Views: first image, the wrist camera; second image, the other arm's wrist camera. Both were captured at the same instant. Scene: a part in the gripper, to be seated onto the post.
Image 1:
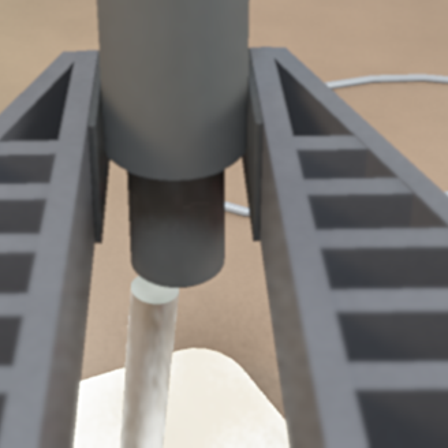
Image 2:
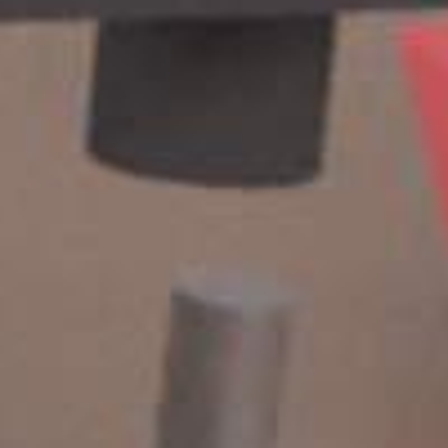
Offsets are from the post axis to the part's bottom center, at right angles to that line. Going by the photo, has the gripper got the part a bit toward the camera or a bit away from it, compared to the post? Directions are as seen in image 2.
A bit toward the camera, 3.4 mm.
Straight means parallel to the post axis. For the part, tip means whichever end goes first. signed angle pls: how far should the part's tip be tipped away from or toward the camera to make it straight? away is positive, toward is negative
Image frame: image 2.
+5.2°
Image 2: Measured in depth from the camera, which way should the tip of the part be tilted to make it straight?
Away from the camera
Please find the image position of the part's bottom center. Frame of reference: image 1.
x=177, y=260
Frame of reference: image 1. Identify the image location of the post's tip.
x=154, y=288
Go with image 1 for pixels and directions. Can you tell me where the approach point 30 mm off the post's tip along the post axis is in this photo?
x=173, y=78
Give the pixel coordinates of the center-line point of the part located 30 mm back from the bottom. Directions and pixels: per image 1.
x=173, y=34
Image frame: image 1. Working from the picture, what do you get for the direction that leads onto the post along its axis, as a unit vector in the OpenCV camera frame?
[-0.06, 0.89, 0.45]
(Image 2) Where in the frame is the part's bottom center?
x=202, y=164
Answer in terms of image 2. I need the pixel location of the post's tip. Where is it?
x=234, y=287
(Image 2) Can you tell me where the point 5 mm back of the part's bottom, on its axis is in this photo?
x=212, y=63
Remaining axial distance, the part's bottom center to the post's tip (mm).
7.1 mm
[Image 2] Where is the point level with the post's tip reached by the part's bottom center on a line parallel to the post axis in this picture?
x=184, y=302
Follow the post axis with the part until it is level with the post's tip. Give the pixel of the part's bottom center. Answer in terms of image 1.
x=173, y=306
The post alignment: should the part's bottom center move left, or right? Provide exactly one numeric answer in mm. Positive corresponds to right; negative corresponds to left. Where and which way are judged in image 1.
-2.5
